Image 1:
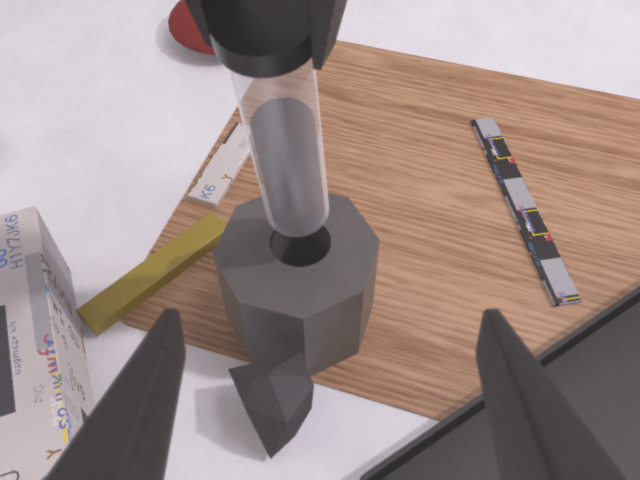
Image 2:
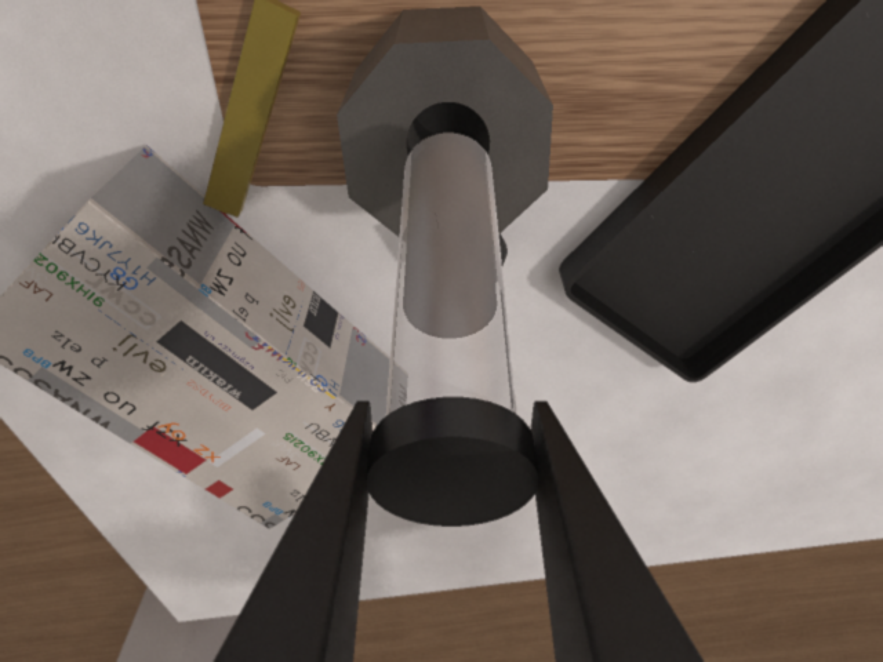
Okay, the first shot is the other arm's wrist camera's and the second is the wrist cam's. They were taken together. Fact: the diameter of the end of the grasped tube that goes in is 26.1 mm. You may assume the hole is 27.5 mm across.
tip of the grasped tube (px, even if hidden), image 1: [298, 210]
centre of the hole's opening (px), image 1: [300, 241]
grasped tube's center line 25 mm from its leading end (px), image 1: [292, 177]
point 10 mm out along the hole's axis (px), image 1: [299, 227]
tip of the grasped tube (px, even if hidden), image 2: [448, 171]
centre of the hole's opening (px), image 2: [448, 144]
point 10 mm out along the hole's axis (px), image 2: [448, 155]
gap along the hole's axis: 22 mm
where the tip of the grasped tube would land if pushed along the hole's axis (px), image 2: [447, 145]
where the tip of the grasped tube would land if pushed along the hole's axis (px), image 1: [299, 242]

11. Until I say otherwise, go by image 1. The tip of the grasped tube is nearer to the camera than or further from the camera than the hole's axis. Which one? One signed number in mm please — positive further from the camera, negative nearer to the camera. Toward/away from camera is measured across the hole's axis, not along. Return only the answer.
0

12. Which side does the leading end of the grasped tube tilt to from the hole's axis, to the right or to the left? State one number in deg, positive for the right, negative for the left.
4

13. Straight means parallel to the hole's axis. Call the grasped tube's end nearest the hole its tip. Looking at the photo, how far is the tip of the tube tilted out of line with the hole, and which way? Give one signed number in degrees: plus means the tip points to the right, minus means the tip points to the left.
4°

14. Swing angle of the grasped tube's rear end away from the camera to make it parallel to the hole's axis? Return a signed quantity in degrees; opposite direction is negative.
9

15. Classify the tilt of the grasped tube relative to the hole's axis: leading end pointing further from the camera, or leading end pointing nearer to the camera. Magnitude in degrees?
9° further
